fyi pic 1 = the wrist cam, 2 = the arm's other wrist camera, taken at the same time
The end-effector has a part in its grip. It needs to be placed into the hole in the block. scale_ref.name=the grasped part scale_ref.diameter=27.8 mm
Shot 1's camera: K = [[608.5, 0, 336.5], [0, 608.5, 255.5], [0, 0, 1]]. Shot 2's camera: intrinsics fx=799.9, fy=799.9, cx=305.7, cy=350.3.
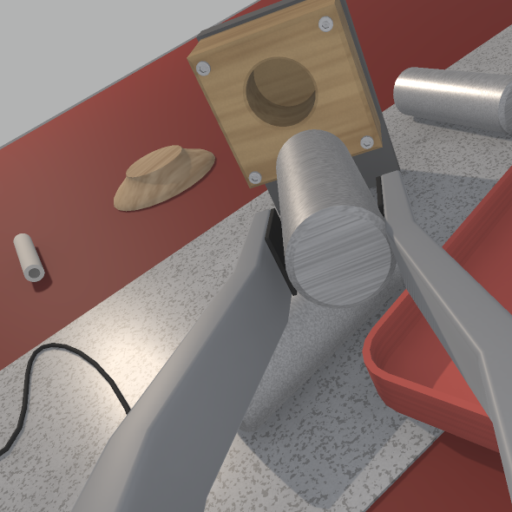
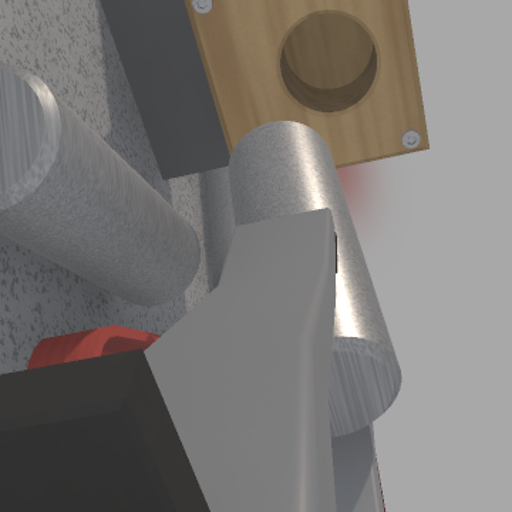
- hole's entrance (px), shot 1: [280, 94]
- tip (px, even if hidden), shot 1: [313, 165]
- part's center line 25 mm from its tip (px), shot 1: [319, 186]
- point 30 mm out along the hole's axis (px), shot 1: [272, 122]
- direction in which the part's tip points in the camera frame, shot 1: [-0.12, -0.41, 0.91]
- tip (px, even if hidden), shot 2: [279, 165]
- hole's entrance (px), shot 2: [328, 65]
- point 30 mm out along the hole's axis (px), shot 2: [329, 95]
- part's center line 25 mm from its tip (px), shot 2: [291, 218]
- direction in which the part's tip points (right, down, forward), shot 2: [-0.14, -0.68, 0.72]
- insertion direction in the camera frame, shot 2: [0.02, -0.57, 0.82]
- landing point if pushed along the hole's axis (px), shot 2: [285, 113]
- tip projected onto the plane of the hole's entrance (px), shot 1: [318, 121]

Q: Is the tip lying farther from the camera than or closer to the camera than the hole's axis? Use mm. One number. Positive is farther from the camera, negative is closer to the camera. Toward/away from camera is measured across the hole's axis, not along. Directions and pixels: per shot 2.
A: 15.2

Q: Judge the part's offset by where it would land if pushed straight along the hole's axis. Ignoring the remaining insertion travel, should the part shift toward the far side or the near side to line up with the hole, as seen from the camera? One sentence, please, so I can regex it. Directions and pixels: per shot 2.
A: It should shift toward the near side.

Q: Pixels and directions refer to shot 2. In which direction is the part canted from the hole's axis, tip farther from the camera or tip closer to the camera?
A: closer

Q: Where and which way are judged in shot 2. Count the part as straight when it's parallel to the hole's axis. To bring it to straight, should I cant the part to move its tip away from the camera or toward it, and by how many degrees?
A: Tip away from the camera, 8.6°
